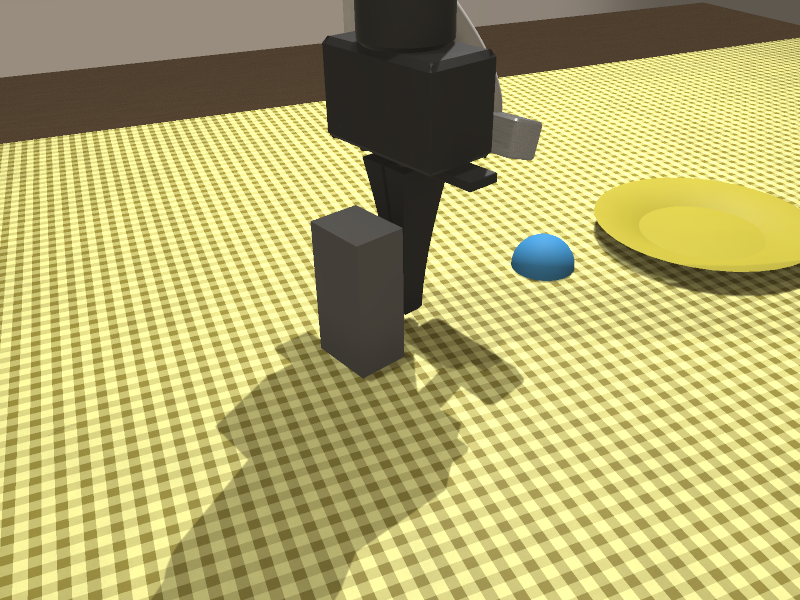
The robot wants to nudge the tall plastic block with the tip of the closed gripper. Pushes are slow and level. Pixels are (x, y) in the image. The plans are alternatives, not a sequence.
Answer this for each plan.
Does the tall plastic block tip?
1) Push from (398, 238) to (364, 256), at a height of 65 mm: Yes
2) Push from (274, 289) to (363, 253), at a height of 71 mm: Yes
